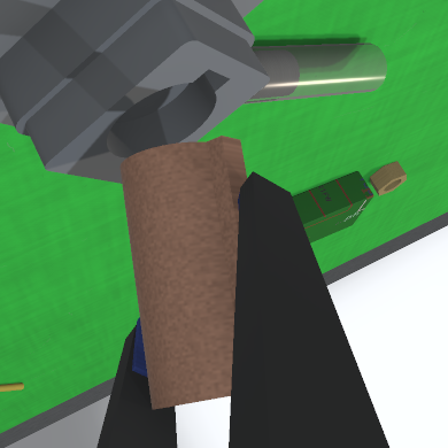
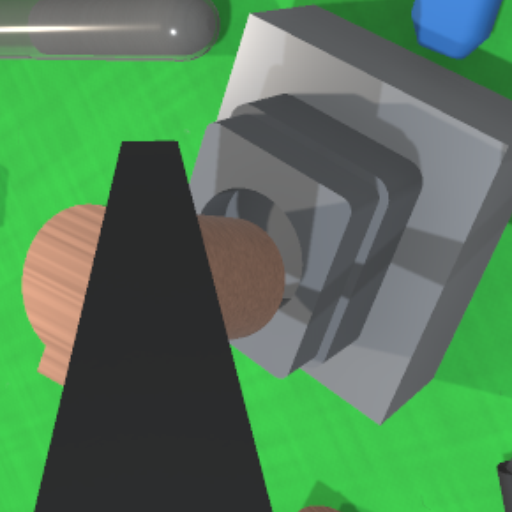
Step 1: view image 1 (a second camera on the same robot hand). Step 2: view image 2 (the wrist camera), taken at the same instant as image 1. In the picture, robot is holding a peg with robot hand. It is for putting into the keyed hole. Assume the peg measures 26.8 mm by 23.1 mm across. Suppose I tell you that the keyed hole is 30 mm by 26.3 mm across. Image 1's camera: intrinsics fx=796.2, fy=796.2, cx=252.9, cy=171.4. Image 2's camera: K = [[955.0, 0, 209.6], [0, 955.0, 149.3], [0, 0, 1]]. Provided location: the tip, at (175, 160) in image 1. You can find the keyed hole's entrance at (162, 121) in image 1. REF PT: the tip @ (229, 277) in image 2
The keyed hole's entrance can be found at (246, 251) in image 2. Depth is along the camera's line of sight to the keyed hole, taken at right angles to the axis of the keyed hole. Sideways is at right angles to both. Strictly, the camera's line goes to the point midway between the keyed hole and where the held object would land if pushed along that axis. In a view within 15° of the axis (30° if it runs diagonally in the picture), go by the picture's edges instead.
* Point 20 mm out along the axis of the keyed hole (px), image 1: (204, 196)
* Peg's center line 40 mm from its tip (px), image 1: (204, 354)
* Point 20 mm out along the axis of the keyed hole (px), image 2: (185, 280)
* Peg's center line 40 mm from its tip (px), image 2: (117, 281)
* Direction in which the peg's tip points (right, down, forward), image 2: [0.45, 0.10, 0.89]
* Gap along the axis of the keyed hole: 11.2 mm
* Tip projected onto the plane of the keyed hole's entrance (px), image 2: (262, 261)
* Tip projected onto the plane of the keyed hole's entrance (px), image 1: (152, 118)
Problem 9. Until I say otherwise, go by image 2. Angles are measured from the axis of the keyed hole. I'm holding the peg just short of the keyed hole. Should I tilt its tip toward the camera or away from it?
Toward the camera.
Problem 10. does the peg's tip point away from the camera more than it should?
yes
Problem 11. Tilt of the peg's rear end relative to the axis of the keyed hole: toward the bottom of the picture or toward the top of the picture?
Up
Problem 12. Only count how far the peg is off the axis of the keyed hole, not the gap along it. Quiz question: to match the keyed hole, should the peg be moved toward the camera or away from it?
Away from it
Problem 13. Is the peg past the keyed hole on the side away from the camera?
No
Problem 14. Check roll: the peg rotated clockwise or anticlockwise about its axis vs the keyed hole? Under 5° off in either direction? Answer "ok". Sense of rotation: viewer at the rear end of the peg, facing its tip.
Anticlockwise
